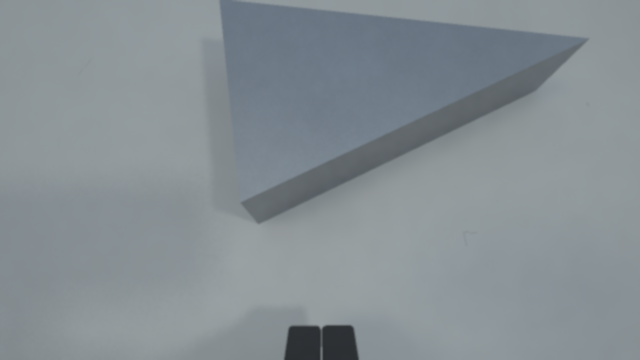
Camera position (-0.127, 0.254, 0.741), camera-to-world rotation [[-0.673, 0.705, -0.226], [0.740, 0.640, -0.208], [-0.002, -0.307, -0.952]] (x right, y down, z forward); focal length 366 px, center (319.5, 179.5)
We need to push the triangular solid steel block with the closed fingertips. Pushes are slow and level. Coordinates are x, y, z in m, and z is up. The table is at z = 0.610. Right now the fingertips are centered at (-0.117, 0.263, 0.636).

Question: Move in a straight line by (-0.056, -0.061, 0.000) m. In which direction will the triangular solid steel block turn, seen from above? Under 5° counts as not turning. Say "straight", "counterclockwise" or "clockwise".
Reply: clockwise

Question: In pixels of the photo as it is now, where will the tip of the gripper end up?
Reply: (298, 79)

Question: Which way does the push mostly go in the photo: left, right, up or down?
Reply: up

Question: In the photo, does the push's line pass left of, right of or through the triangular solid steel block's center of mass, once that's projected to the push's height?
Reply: Left of it

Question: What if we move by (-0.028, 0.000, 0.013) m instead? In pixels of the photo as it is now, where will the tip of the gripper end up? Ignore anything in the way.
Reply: (398, 267)

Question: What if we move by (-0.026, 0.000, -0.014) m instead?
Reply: (378, 278)
